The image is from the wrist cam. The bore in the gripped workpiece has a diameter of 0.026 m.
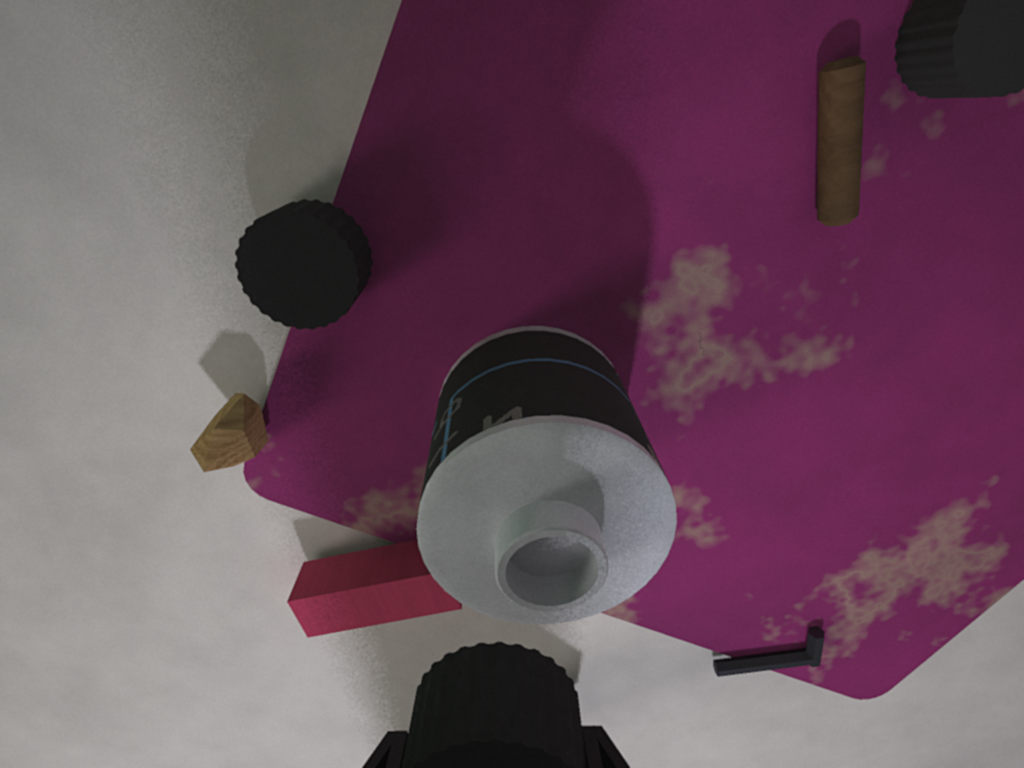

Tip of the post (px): x=552, y=572
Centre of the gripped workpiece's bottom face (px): x=497, y=703
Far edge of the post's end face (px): x=553, y=611
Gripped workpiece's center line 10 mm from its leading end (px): x=495, y=754
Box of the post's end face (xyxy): [497, 530, 606, 611]
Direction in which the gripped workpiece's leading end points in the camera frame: [0.01, -0.36, 0.93]
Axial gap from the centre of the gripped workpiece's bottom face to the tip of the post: 22.6 mm
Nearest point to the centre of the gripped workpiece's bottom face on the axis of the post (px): x=563, y=664
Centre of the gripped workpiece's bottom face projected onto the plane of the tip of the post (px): x=496, y=608
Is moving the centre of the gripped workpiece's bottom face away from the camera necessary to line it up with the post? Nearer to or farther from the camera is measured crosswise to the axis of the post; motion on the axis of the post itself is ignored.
No
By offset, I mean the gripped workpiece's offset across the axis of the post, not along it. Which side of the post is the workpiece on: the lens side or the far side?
the far side
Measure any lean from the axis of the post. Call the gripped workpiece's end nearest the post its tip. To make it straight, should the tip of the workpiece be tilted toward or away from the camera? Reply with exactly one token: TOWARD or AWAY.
TOWARD
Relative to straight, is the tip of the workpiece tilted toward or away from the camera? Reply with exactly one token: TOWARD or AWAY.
AWAY
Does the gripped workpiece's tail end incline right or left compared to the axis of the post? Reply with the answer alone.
Left
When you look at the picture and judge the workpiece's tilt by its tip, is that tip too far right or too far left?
The tip is too far right.
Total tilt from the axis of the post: 5.8°
